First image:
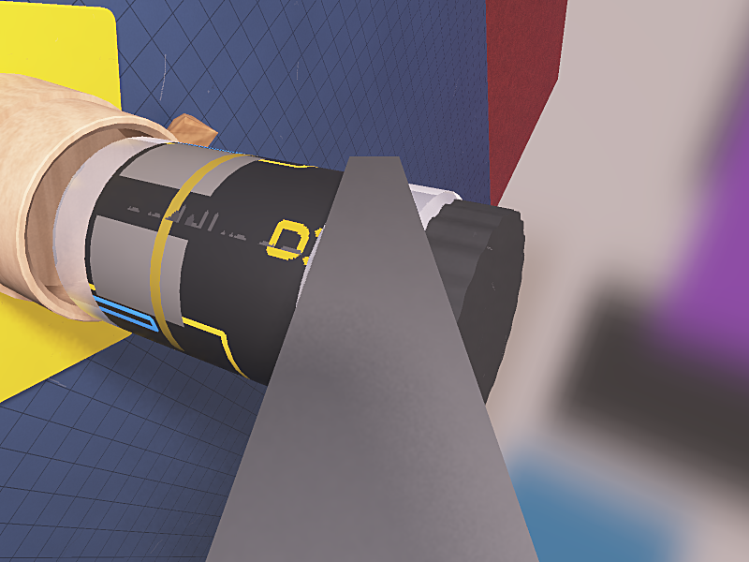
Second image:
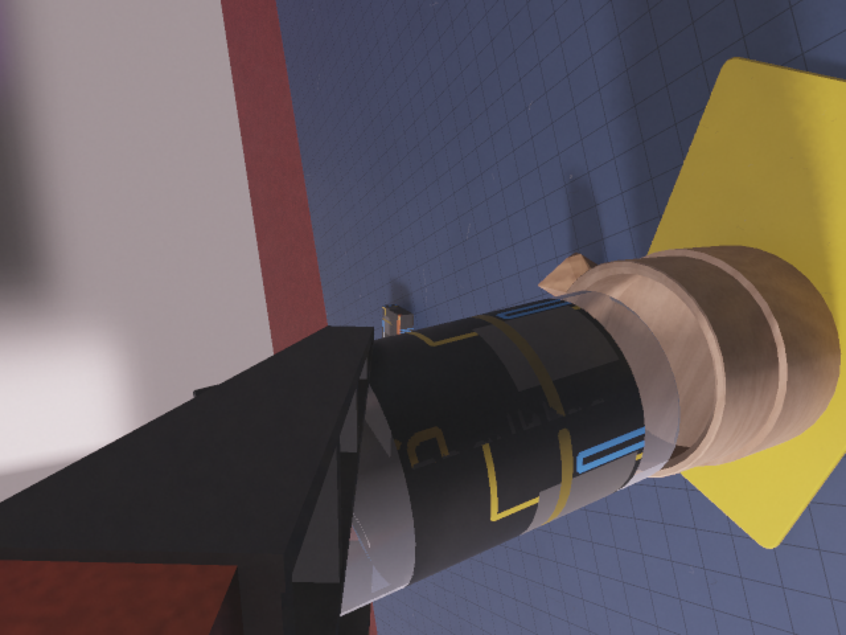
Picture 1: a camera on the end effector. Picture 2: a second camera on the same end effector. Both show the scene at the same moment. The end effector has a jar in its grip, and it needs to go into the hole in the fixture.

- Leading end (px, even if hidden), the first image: x=138, y=231
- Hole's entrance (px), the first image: x=122, y=223
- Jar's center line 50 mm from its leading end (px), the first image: x=278, y=271
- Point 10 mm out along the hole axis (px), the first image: x=147, y=233
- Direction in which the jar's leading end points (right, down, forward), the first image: [-0.88, -0.24, 0.42]
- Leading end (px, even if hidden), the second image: x=603, y=383
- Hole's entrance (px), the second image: x=622, y=368
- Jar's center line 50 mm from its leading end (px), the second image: x=451, y=434
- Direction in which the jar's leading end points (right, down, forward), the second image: [0.88, -0.20, 0.43]
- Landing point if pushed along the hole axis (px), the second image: x=628, y=377
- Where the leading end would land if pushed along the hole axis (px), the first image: x=114, y=221

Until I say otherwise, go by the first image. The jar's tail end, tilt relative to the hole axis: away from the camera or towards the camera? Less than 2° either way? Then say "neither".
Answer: Towards

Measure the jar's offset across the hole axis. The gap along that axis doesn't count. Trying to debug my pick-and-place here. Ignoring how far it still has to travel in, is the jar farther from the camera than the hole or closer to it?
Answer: Closer

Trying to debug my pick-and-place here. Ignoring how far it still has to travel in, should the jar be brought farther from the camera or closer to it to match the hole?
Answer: Farther

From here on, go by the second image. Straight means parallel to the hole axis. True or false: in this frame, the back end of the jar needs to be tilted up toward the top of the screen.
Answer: True

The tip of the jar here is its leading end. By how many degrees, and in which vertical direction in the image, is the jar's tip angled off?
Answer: 5° up

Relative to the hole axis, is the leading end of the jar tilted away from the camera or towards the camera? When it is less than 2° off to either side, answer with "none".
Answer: Towards

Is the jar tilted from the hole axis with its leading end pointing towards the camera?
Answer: Yes
